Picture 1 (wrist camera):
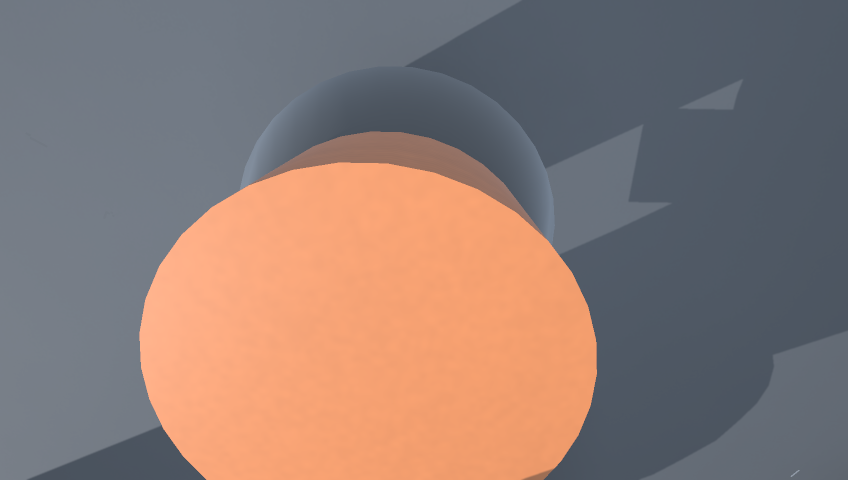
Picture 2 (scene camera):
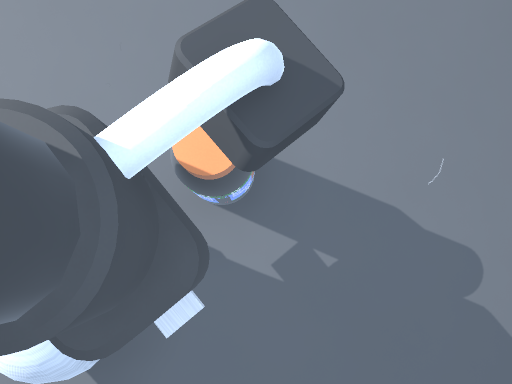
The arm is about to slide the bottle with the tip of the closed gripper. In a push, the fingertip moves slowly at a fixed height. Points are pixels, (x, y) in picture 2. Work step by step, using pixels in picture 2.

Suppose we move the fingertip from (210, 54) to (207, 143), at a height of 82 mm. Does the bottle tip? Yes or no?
Center of mass: (216, 160)
The push is 82 mm up, and the edge of the base is 19 mm past the center of mass.
Tipping takes table friction over about 0.2, and most tables have more.
Answer: Yes
